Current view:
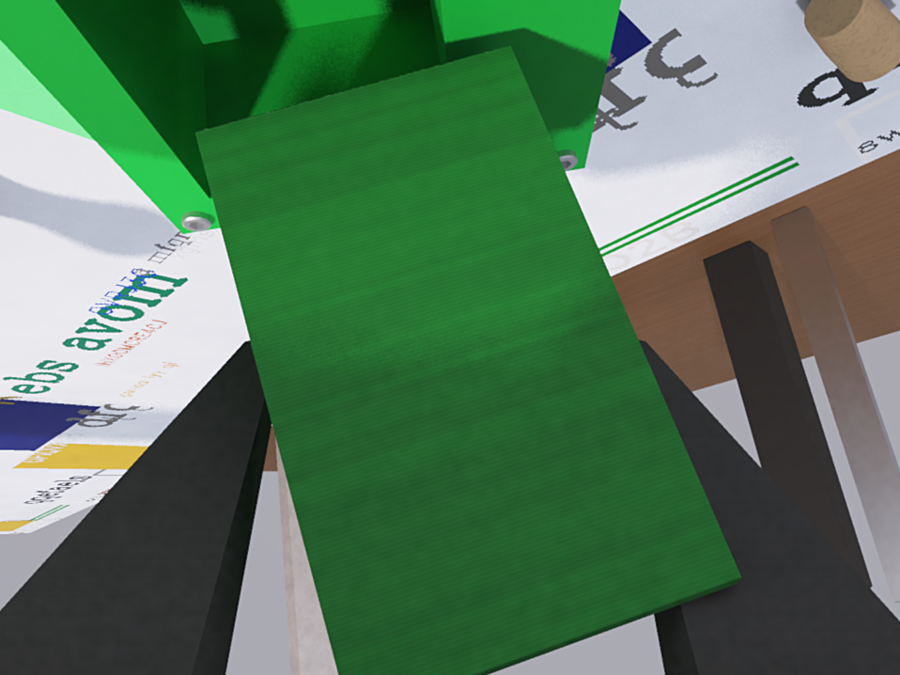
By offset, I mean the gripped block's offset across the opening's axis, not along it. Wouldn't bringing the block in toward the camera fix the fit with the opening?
Yes

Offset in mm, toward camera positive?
-12.0 mm

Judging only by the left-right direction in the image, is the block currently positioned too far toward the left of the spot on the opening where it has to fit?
No

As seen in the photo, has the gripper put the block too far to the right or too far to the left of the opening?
It has put it too far to the right.

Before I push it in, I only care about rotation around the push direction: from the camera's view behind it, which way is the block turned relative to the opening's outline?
Clockwise

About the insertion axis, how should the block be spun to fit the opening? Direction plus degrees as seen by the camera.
CCW 4°

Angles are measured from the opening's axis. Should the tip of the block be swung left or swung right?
It should be swung right.

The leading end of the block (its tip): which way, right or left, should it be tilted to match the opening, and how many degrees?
Right, 10°
